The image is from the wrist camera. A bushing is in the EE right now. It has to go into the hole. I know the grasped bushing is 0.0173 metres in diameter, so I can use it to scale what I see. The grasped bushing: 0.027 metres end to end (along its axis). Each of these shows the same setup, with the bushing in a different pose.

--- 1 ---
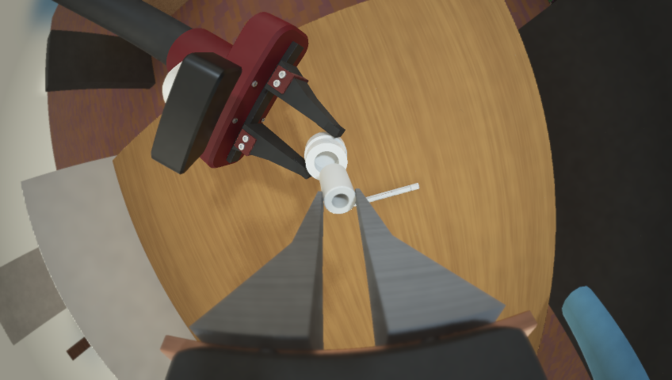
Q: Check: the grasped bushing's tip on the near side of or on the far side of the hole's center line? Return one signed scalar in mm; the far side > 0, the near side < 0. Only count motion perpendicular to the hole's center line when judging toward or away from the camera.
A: -3.6
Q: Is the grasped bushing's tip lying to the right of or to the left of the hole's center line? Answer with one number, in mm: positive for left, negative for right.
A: -3.3
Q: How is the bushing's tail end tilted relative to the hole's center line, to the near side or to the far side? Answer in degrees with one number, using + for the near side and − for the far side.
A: -2.4
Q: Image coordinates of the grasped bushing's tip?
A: (333, 176)
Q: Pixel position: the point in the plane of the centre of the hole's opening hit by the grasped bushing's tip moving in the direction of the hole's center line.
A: (330, 157)

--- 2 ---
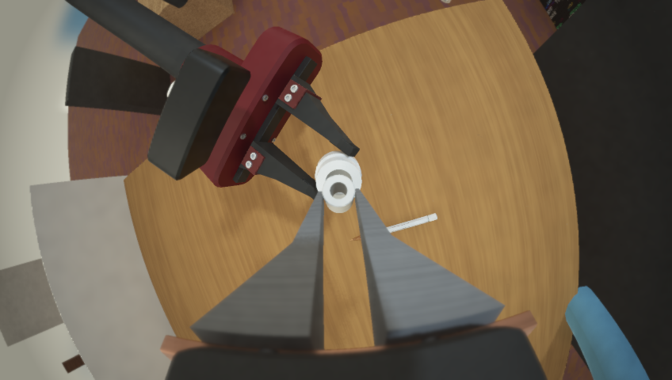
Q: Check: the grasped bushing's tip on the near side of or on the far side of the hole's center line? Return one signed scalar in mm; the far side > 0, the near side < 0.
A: 7.0
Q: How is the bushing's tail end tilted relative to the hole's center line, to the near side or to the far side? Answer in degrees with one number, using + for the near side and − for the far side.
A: 32.5
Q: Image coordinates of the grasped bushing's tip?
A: (339, 199)
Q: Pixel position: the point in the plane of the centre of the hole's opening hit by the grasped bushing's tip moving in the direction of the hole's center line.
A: (339, 192)

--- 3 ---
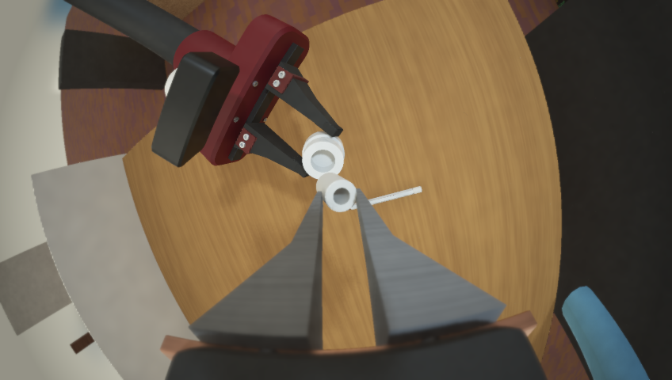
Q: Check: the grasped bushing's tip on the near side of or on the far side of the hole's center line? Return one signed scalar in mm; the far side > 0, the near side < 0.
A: 3.5
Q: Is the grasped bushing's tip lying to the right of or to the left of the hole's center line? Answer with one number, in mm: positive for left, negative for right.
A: -5.0
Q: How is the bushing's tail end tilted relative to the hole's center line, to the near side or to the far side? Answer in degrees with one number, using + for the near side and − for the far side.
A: 16.5
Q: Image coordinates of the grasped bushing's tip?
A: (329, 186)
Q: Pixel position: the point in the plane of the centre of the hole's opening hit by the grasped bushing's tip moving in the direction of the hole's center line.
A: (329, 165)

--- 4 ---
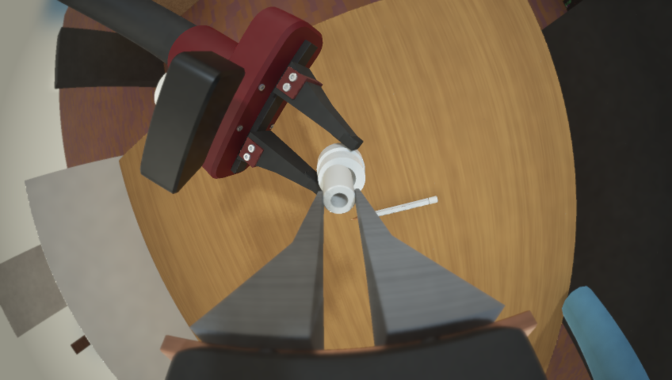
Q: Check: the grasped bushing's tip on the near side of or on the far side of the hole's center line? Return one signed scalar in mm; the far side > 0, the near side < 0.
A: -4.3
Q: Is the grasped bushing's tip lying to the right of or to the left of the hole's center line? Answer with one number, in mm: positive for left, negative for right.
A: 2.5
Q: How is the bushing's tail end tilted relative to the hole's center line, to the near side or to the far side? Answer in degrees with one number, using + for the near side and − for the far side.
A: 0.0
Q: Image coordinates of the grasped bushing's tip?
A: (337, 177)
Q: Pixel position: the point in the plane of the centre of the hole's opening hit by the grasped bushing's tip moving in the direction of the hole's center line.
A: (337, 173)

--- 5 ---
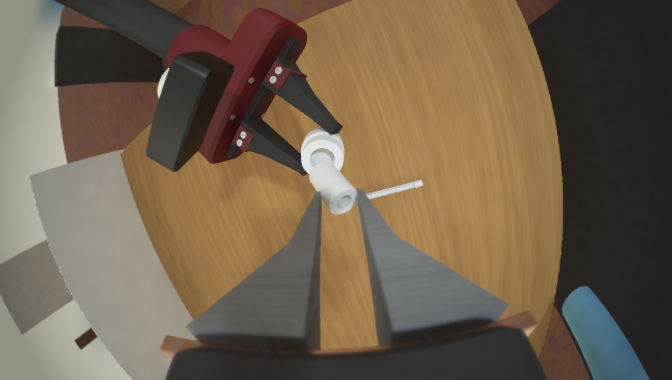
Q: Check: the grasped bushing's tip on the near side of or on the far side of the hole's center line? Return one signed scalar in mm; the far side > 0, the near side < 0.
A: -4.6
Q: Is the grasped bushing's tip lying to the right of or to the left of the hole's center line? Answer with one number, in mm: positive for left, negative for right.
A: -0.7
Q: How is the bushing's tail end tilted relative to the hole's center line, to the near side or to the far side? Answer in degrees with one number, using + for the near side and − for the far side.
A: -7.9
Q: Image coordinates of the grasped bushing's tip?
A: (322, 174)
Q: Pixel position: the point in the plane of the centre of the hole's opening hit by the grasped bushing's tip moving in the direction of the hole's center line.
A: (323, 153)

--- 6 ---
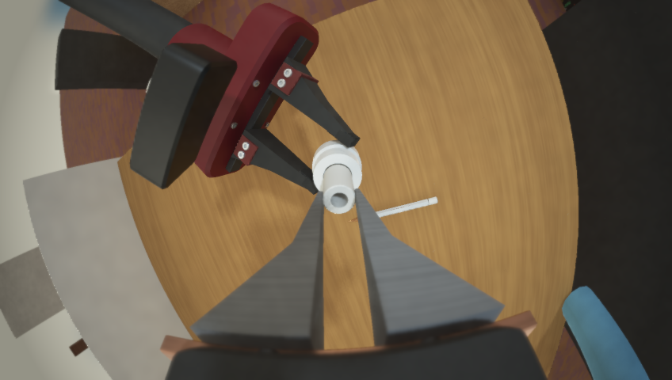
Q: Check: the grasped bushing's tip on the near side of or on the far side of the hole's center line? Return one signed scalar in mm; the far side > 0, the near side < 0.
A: 0.0
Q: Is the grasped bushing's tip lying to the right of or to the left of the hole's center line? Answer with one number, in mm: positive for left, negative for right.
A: 0.0
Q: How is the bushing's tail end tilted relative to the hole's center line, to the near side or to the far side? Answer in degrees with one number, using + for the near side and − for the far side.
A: 0.0
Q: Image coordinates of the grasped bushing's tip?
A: (337, 177)
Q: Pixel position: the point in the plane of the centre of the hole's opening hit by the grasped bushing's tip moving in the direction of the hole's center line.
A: (337, 176)
